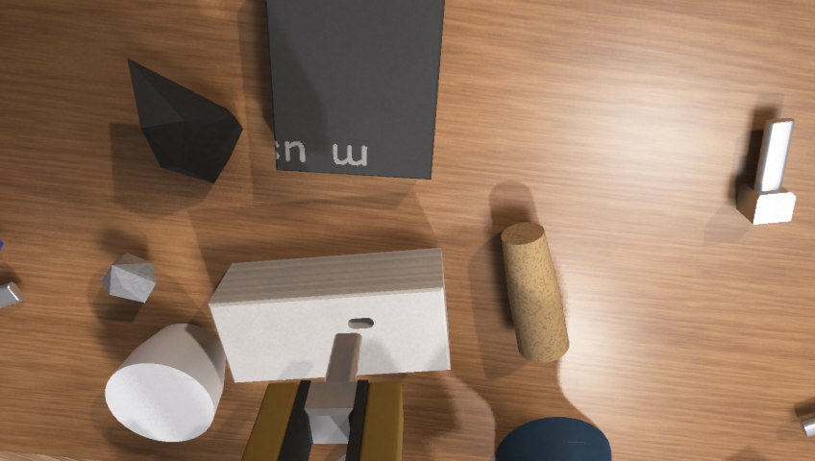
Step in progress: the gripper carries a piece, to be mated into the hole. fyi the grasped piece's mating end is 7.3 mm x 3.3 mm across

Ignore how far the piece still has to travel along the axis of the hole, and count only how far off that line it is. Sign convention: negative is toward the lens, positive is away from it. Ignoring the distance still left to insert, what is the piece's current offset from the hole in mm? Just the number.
-10
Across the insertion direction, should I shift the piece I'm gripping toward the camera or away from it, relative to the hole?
I should shift it away from the camera.
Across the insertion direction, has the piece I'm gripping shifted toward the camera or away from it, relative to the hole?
It has shifted toward the camera.
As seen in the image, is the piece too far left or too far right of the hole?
Too far left
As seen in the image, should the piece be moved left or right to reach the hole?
Right
